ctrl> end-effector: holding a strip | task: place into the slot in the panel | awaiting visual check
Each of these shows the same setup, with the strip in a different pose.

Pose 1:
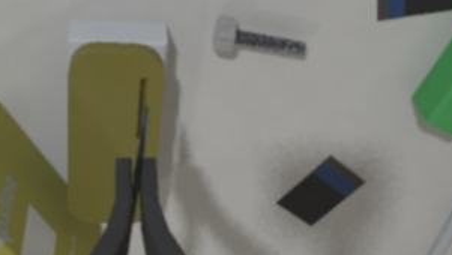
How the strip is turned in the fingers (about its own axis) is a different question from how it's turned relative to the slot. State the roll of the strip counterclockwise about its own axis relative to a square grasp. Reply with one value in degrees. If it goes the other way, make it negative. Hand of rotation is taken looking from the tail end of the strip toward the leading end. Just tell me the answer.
-3
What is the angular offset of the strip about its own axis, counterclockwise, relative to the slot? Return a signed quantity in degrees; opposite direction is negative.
0
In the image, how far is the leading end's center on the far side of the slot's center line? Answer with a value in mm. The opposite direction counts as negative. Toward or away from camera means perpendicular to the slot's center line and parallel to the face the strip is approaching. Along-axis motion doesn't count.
-4.9

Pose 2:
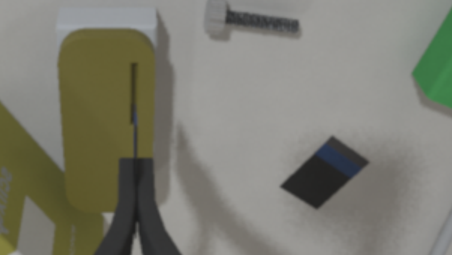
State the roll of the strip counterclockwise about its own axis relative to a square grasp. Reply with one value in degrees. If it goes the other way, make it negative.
0
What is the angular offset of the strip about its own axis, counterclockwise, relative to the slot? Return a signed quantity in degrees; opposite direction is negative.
0
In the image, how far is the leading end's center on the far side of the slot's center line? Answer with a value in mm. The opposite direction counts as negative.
0.0

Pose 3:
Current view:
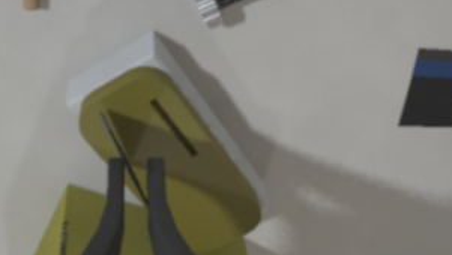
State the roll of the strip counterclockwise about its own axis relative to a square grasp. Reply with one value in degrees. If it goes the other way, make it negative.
23
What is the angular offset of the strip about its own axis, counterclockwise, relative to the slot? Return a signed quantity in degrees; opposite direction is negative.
-12
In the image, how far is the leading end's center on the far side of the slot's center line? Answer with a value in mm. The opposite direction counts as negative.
1.7

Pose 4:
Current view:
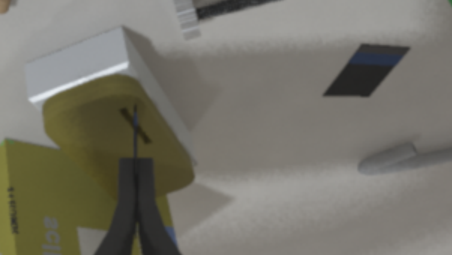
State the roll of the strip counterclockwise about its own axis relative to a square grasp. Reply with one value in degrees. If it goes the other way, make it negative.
0
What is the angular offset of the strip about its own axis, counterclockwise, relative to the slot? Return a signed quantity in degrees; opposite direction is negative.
-23
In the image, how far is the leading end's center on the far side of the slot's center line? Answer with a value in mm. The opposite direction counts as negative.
-2.5

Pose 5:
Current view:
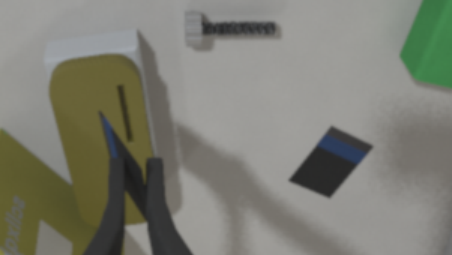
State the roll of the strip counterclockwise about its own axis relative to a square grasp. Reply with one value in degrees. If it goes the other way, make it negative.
11
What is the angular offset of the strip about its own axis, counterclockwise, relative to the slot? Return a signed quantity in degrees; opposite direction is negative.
1
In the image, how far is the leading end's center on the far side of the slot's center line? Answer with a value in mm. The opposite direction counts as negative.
-10.5

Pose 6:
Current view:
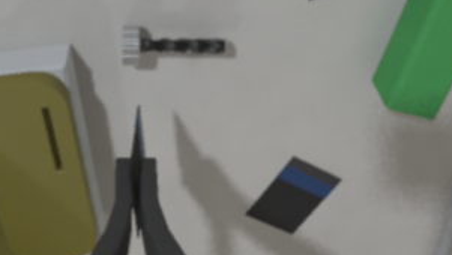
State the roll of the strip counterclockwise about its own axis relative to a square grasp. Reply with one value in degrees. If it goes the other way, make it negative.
6
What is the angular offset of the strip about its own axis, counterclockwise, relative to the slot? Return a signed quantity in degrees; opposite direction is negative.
-1
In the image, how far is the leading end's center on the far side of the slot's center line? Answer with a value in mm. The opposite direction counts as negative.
-5.7

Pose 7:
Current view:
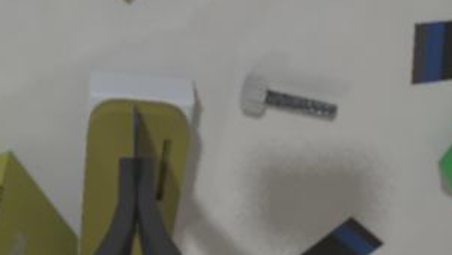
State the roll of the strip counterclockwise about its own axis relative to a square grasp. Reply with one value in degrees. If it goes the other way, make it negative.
0
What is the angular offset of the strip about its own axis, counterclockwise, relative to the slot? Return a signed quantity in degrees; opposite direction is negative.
5
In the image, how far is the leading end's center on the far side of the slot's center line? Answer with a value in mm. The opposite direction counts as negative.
-13.6

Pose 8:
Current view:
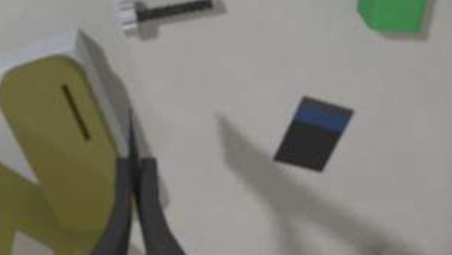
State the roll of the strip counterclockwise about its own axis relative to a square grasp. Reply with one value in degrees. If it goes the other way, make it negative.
10
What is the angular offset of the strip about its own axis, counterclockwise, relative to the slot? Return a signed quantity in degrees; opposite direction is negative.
-9
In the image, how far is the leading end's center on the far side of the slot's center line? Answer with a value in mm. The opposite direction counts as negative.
-10.2
